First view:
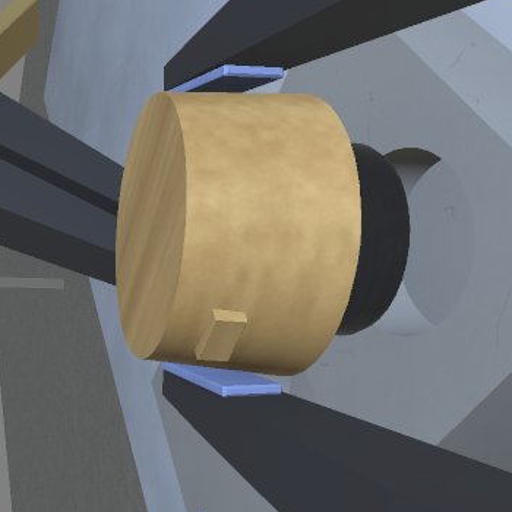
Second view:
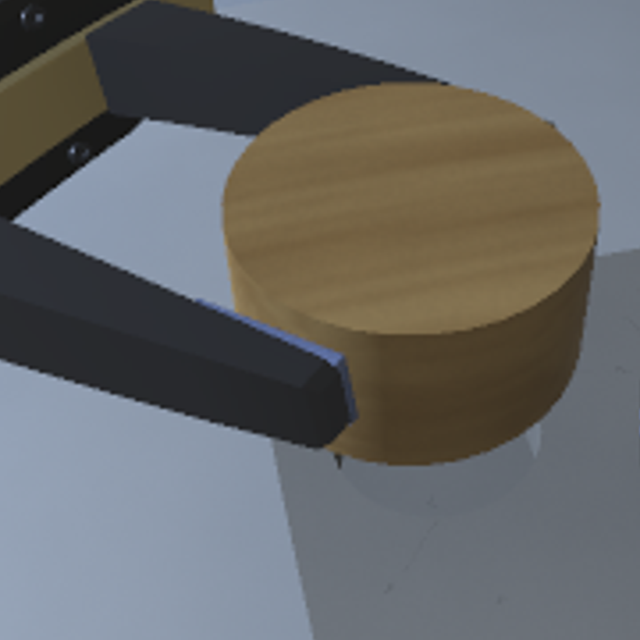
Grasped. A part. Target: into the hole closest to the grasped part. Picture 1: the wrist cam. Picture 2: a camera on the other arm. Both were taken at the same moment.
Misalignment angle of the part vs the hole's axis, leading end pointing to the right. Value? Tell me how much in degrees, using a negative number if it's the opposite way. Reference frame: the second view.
-3
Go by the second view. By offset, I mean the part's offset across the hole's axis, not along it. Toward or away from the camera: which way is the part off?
Away from the camera
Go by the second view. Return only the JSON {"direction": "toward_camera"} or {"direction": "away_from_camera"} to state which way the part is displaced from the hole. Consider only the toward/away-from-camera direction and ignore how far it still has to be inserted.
{"direction": "away_from_camera"}
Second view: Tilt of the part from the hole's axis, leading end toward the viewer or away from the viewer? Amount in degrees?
4° away
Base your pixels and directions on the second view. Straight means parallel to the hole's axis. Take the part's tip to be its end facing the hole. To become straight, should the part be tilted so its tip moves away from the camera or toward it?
It should be tilted so its tip moves toward the camera.
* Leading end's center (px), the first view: [352, 239]
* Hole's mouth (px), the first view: [399, 241]
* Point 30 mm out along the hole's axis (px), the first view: [229, 235]
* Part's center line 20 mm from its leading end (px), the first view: [229, 231]
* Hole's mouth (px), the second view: [435, 426]
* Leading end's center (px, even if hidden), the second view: [411, 369]
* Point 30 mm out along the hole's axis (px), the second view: [428, 279]
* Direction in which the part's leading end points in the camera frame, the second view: [-0.01, 0.54, 0.84]
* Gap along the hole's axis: 10.9 mm
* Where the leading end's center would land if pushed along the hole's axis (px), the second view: [414, 417]
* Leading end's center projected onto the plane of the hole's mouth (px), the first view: [414, 241]
